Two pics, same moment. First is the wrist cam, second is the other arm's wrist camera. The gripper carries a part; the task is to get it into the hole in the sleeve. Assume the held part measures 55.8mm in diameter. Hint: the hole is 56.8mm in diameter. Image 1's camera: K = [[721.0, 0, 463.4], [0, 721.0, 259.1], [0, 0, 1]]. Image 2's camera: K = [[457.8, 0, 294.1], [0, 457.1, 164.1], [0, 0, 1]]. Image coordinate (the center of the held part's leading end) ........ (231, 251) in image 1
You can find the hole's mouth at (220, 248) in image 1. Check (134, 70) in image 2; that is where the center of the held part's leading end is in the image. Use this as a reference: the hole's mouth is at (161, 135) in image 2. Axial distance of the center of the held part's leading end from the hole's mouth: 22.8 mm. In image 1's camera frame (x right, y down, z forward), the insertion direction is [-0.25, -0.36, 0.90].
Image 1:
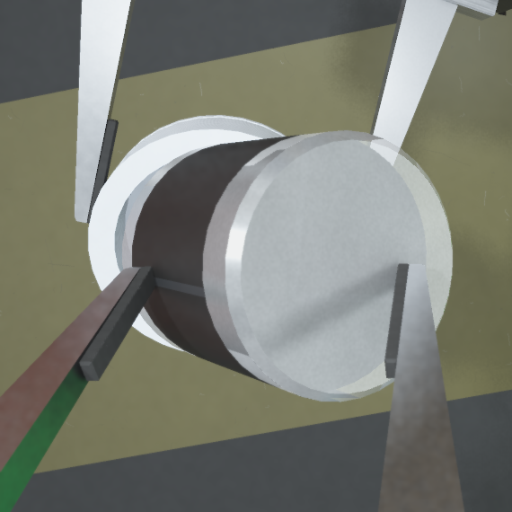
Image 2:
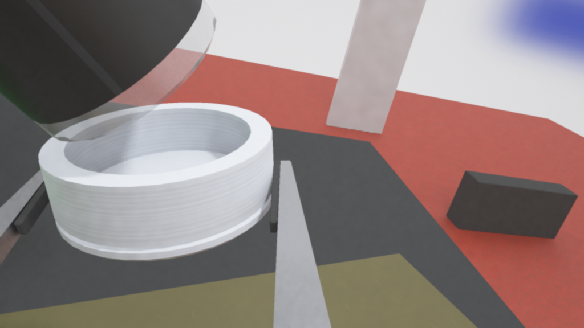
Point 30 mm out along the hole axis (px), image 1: (214, 289)
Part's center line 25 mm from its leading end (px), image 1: (279, 257)
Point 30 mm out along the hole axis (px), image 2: (147, 39)
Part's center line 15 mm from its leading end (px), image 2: (96, 27)
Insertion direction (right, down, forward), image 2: [0.02, 0.91, 0.42]
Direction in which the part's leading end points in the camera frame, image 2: [0.42, 0.61, 0.67]
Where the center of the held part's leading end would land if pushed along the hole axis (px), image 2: (147, 145)
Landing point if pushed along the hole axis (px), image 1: (234, 224)
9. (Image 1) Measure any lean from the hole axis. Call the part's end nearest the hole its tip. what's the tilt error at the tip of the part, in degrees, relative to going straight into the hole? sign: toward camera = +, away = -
-20°
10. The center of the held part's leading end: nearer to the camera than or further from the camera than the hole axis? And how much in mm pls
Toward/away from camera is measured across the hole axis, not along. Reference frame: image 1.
8.0 mm nearer
